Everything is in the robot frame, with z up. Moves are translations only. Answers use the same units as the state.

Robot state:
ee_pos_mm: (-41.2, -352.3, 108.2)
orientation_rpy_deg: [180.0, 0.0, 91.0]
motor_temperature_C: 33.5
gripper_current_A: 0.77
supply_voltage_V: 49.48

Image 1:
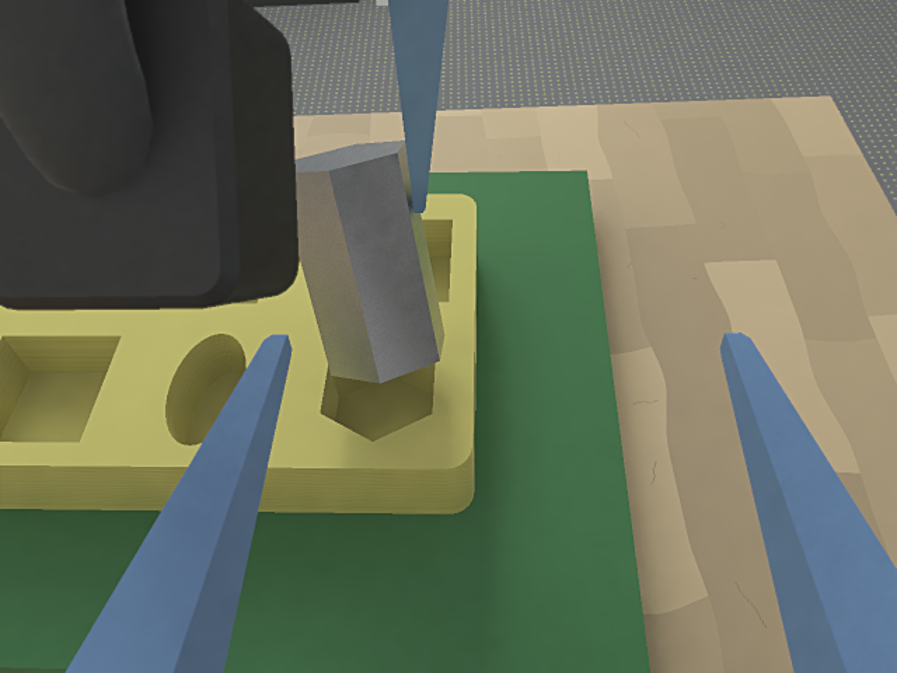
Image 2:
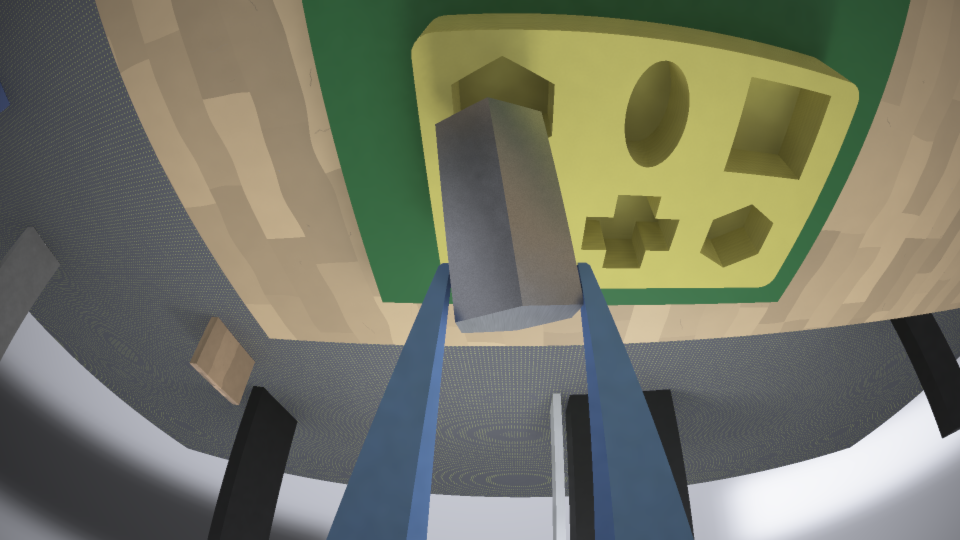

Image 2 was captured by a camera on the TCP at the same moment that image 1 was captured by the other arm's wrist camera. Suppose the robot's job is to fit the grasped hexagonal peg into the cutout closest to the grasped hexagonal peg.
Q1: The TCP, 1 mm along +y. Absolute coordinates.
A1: (-41.2, -351.3, 108.2)

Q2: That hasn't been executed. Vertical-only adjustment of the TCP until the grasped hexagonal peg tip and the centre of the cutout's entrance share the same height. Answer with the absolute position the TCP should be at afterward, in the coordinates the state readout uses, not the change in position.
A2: (-41.2, -352.3, 95.0)
